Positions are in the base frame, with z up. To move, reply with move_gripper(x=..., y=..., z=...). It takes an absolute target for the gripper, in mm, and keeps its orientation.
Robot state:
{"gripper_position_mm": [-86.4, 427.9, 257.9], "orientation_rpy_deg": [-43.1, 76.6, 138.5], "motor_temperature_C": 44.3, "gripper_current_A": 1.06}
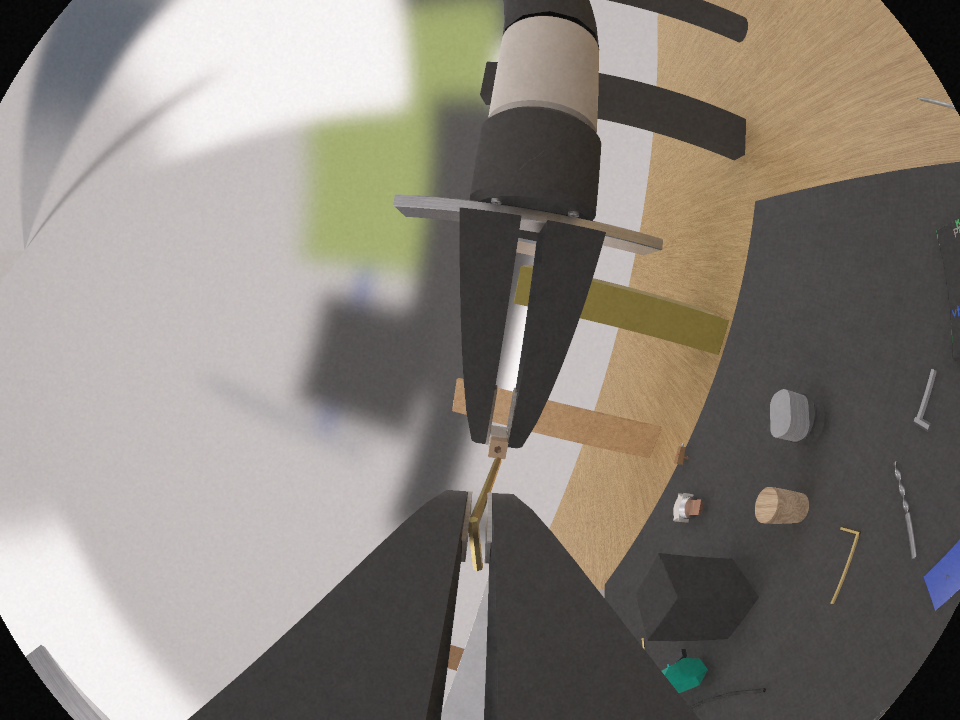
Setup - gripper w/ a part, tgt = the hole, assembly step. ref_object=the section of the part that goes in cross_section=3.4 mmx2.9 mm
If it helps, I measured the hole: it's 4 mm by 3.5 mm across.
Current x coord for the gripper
-86.4
